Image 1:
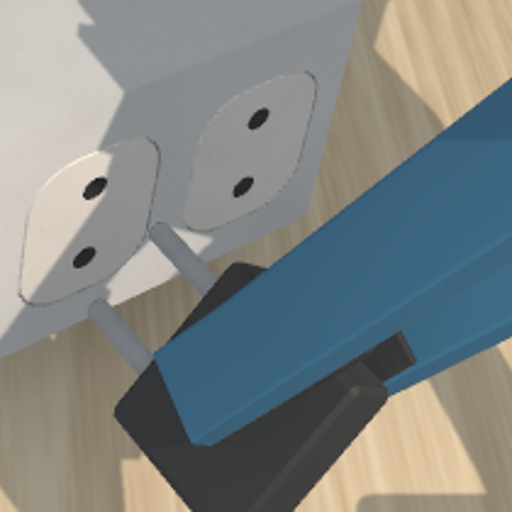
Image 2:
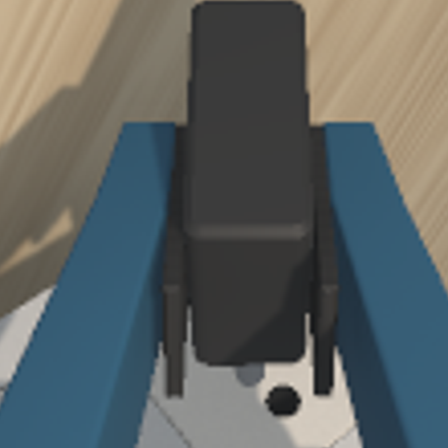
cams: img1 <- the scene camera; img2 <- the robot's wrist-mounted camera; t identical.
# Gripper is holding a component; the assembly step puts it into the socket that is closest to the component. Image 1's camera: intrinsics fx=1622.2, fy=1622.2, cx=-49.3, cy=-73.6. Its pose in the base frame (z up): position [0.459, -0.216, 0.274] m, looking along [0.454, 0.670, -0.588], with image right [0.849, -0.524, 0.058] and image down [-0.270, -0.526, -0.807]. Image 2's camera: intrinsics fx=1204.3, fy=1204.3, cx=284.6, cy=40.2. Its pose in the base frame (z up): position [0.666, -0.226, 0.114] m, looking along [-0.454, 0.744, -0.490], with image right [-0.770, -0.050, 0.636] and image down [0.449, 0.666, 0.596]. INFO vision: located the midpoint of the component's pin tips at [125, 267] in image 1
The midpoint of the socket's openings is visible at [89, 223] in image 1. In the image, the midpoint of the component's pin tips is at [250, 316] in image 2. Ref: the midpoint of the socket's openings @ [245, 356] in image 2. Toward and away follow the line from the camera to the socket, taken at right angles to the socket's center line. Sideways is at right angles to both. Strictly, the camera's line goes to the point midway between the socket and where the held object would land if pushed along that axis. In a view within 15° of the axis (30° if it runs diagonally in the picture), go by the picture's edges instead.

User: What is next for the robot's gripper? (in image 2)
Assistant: Twist the component 38 deg counterclockwise, as seen from its tail end. Then slide it straight in.
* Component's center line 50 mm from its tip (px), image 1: [307, 471]
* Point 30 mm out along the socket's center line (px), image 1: [186, 332]
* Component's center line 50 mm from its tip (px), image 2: [248, 104]
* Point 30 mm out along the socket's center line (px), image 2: [250, 255]
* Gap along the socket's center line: 1.23 cm
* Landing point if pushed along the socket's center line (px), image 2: [247, 354]
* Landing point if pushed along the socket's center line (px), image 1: [87, 224]
